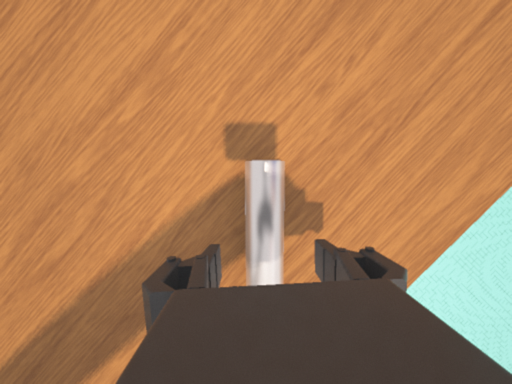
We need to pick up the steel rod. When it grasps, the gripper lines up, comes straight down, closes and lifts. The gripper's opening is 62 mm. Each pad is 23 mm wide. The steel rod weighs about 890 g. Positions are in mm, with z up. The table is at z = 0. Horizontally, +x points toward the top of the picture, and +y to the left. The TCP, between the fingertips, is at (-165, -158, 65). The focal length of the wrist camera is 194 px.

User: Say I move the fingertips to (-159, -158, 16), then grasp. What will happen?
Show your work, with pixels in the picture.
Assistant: Open fingertips: (229, 228) and (297, 225)
Their height above the table: 16 mm
Way in: clear.
The fingers overlap it by 19 mm from their tips.
Width at the pads: 34 mm
Once gripped, the pads press on it head-on.
Weight: about 890 g
Center of mass: (264, 229), 2 mm horizontally from the middle of where it's gripped
The pads can hold that.
Answer: It's held firmly, and lifts cleanly.

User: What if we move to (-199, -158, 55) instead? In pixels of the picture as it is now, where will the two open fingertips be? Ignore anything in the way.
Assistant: (223, 297) and (308, 293)

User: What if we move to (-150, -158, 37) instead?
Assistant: (225, 225) and (303, 222)
